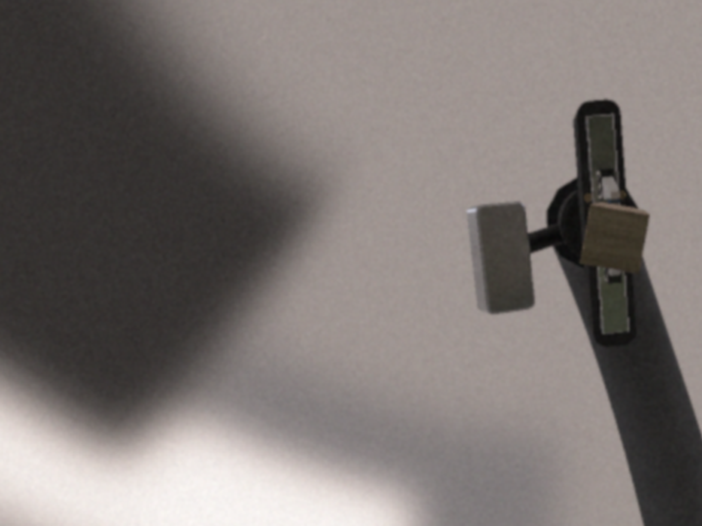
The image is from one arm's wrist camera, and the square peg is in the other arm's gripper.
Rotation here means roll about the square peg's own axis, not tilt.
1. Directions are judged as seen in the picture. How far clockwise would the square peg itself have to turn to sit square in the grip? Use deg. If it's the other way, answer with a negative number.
-14.3

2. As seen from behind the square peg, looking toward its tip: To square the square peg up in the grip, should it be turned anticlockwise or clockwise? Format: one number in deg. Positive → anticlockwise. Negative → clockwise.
-14.3
